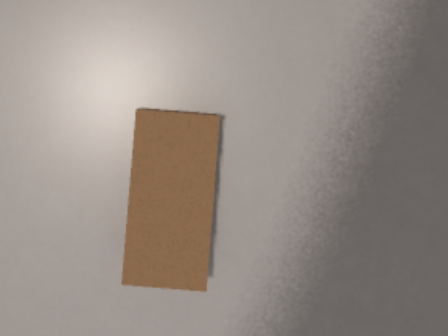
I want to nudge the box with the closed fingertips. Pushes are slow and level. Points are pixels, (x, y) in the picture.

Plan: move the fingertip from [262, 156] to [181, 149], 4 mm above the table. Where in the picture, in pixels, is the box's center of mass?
[171, 194]

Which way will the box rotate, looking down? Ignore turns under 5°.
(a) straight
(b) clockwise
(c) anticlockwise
c
